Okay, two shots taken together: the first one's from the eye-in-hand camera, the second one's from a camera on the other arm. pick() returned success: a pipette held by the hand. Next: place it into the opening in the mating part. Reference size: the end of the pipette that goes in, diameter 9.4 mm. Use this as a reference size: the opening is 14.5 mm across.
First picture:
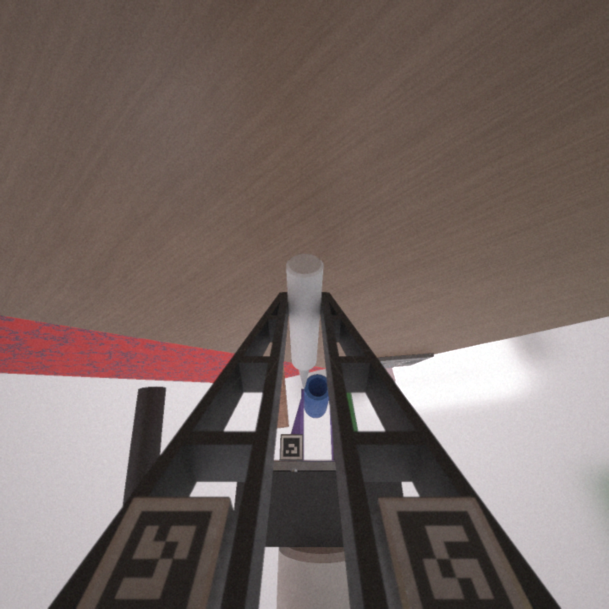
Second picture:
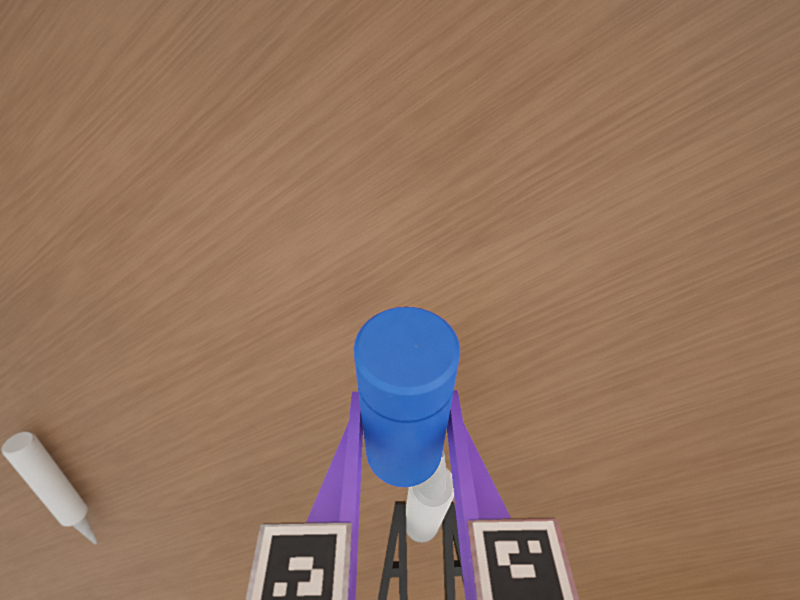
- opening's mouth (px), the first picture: x=317, y=387
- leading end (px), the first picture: x=303, y=386
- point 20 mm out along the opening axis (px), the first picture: x=318, y=376
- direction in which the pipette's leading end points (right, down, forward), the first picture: [-0.01, 0.69, 0.73]
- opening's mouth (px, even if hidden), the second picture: x=404, y=449
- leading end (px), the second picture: x=441, y=453
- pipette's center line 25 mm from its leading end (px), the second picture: x=434, y=476
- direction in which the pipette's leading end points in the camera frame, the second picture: [0.01, -0.56, -0.83]
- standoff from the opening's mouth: 3 mm
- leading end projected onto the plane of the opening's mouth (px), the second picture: x=442, y=449
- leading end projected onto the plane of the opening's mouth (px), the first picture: x=303, y=387
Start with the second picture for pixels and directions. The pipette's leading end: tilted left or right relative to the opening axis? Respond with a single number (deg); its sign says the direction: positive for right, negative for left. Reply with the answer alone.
+1
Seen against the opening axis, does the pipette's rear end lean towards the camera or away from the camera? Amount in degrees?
6 degrees away
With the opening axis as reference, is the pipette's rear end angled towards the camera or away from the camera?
away
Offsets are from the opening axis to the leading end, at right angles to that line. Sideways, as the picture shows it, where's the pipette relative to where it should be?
Too far right
